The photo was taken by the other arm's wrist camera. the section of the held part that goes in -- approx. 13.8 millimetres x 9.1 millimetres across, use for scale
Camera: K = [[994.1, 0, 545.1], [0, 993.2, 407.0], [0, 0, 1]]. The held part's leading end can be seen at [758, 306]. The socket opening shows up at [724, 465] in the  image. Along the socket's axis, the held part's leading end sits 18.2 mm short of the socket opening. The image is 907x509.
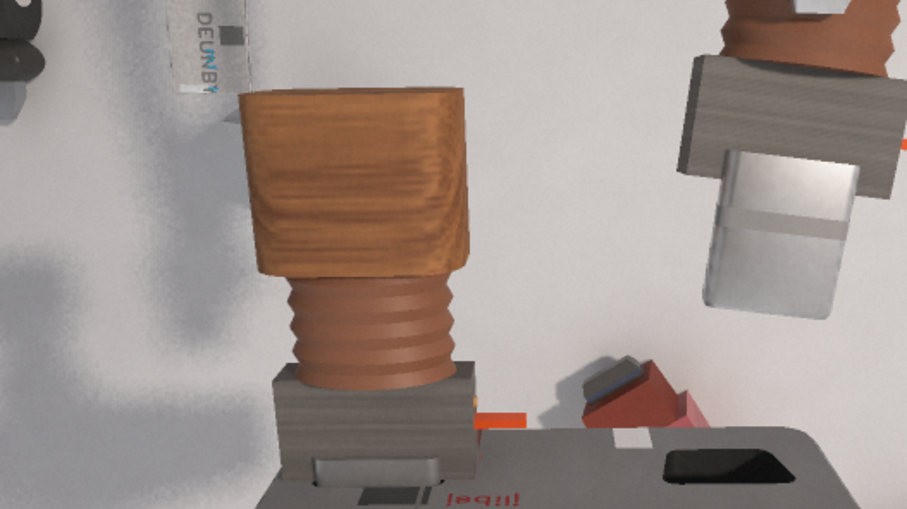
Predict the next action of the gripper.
Swing the held part's tail end 6.7 degrees left and 5.1 degrees toward the camera, pivoting on its leading end. Shift the held part 2.8 mm left and 2.4 mm toward the camera. Then guide it straight in.
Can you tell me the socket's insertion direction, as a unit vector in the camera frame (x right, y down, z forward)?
[0.01, 0.94, 0.34]
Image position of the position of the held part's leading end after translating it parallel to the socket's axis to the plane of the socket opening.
[748, 459]
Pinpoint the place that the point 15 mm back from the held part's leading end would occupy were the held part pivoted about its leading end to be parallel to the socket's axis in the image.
[767, 166]
